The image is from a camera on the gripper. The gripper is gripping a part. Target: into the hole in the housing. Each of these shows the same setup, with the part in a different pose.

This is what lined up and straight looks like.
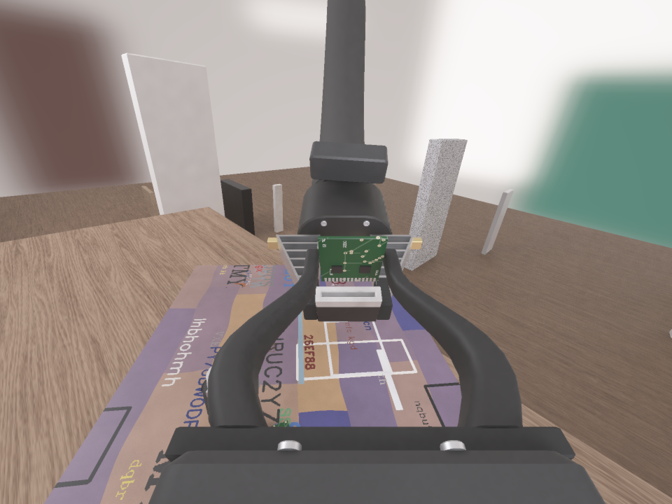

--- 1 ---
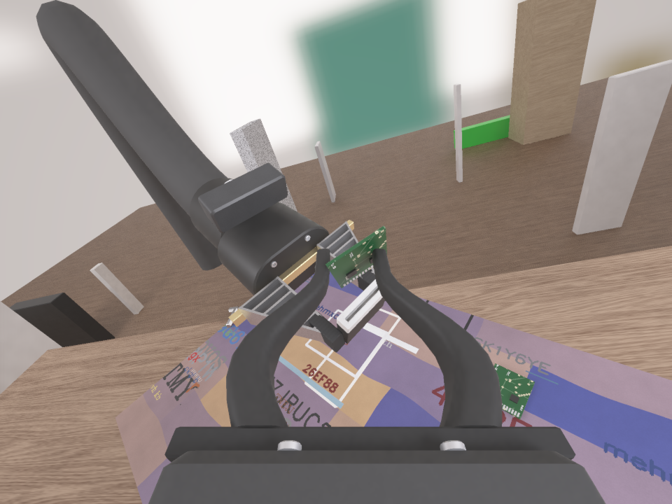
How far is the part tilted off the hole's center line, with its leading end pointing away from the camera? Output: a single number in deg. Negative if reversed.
14
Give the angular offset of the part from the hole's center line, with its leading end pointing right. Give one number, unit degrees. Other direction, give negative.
8
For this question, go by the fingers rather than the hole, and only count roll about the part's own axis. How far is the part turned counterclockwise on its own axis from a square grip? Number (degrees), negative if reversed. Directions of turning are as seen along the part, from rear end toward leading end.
32
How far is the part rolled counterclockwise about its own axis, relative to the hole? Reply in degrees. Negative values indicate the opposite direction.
-15
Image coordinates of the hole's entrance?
[363, 301]
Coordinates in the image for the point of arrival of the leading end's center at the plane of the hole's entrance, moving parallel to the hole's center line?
[360, 291]

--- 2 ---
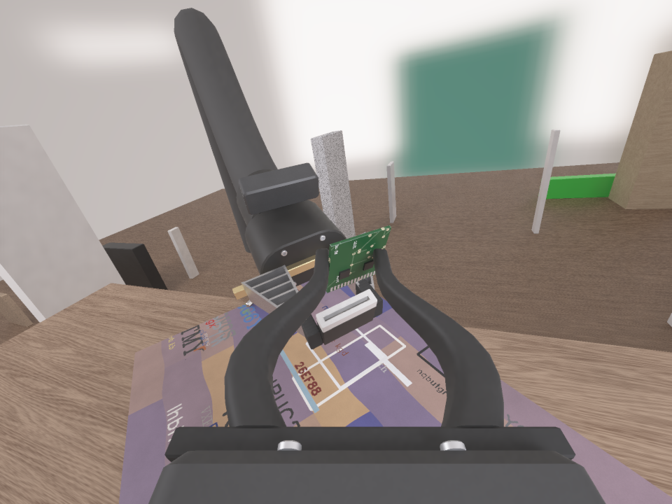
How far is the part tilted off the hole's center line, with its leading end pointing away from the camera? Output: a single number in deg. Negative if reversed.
-3
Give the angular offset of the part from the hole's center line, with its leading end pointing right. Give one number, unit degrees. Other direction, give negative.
-5
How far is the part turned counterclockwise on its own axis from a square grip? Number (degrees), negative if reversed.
27
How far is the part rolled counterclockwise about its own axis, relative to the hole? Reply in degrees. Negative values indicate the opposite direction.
-1
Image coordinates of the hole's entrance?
[347, 307]
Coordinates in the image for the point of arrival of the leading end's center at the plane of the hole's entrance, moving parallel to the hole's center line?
[350, 306]

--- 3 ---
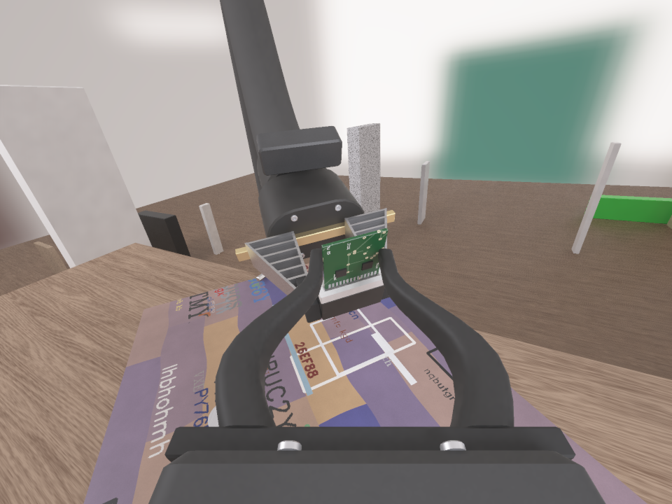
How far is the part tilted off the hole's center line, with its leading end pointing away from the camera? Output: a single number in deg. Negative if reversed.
0
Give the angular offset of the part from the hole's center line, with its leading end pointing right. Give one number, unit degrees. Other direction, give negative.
0
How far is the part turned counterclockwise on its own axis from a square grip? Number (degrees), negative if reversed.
19
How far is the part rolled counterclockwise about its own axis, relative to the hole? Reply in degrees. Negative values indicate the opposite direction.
0
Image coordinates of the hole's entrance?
[352, 280]
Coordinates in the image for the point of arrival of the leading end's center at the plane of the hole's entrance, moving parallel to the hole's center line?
[351, 280]

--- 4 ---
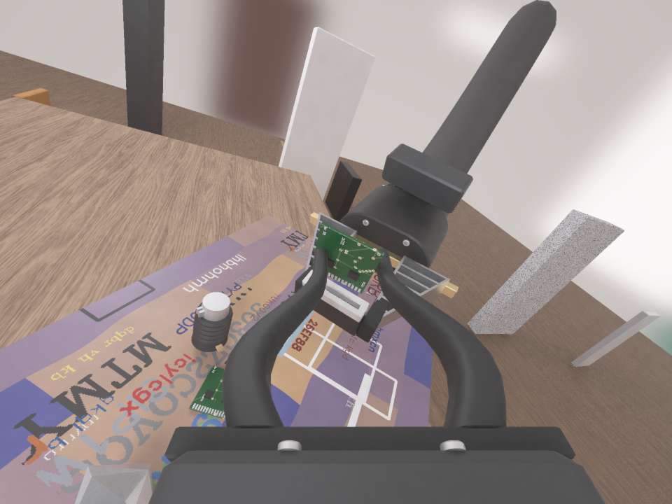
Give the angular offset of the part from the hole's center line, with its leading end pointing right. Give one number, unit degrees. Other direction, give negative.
-7
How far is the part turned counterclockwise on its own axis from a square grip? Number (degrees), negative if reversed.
-26
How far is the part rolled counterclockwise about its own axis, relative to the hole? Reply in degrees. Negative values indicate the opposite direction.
6
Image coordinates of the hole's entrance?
[335, 292]
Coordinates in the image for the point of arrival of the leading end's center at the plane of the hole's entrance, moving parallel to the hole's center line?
[336, 286]

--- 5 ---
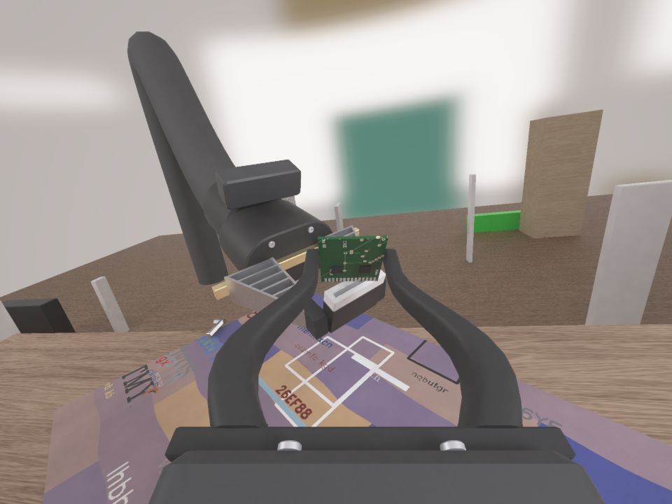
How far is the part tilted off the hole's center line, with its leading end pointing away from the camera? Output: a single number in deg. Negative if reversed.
11
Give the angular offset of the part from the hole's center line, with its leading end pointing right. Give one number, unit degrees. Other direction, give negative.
3
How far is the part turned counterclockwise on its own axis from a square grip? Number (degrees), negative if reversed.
1
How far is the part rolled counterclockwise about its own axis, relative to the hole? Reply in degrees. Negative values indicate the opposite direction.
-36
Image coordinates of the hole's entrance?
[356, 282]
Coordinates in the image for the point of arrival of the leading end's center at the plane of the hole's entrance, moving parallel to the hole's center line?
[348, 287]

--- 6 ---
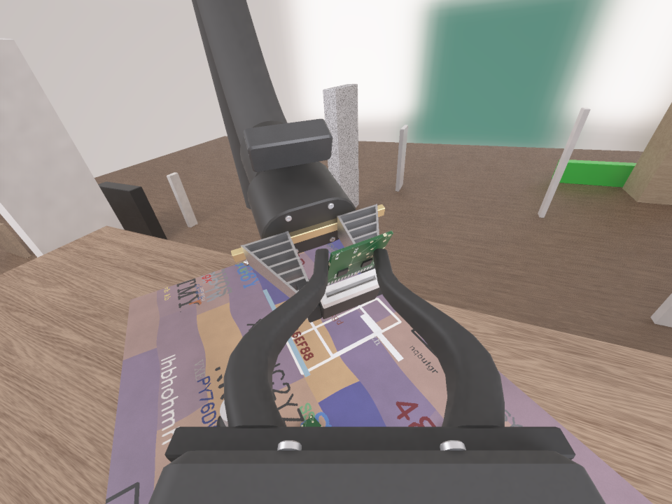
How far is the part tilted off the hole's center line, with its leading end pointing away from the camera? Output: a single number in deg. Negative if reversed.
0
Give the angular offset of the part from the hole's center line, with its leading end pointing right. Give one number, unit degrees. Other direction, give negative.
-5
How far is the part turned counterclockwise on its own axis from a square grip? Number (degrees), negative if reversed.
26
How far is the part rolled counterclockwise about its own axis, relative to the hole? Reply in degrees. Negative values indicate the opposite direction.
3
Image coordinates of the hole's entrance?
[351, 285]
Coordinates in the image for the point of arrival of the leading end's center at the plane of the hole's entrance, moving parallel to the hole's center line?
[346, 284]

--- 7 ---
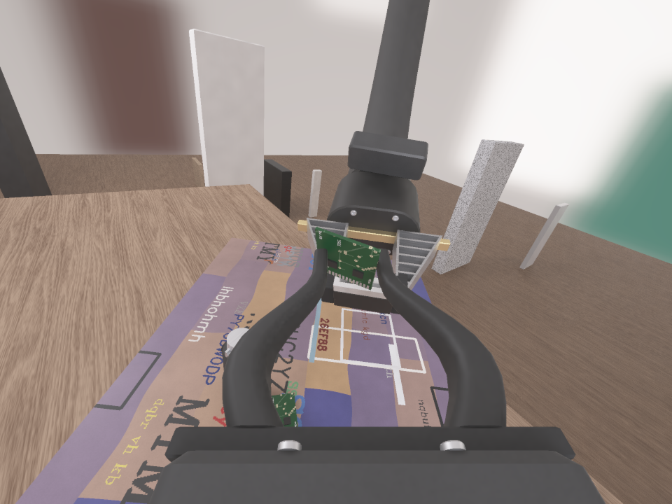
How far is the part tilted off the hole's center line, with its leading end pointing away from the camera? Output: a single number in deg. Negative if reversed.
1
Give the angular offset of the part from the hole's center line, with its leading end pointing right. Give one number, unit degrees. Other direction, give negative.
0
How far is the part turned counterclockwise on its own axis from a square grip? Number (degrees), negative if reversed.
-24
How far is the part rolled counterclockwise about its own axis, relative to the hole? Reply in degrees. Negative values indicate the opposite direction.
-14
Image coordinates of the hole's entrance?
[365, 283]
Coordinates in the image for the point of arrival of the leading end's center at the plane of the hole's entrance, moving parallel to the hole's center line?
[344, 292]
